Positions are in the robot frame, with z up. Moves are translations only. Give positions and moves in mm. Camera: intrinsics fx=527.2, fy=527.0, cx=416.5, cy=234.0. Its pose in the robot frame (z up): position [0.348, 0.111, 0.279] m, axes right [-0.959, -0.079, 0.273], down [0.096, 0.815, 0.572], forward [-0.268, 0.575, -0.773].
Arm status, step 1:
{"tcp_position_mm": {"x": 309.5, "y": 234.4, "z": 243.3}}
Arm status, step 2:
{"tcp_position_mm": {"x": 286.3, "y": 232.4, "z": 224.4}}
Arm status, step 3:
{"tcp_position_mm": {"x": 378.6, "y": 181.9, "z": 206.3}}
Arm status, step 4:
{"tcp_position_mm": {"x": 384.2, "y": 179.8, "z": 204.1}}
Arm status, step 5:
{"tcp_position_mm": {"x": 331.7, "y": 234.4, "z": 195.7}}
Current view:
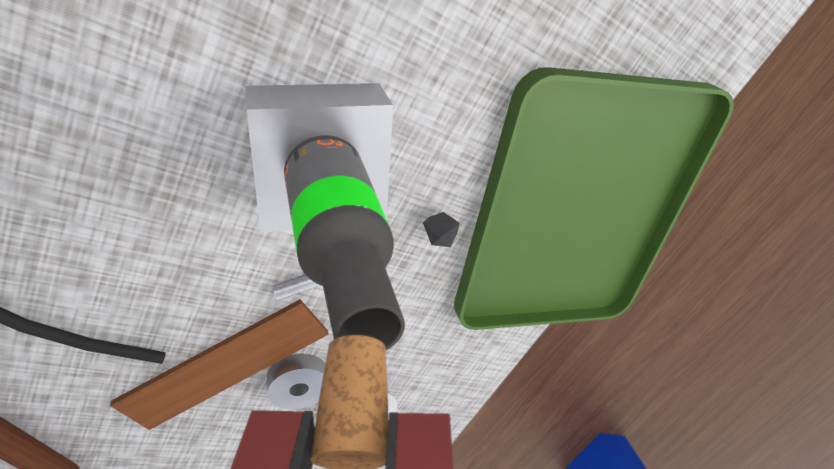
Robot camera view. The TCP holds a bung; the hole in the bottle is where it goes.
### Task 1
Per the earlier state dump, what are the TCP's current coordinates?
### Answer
{"x": 331.7, "y": 234.4, "z": 195.7}

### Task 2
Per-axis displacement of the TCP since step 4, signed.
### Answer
{"x": -52.5, "y": 54.6, "z": -8.4}

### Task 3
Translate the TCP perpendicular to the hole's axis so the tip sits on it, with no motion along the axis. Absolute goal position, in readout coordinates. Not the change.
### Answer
{"x": 327.0, "y": 233.2, "z": 195.7}

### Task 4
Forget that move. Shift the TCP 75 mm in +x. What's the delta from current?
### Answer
{"x": 75.0, "y": 0.0, "z": 0.0}
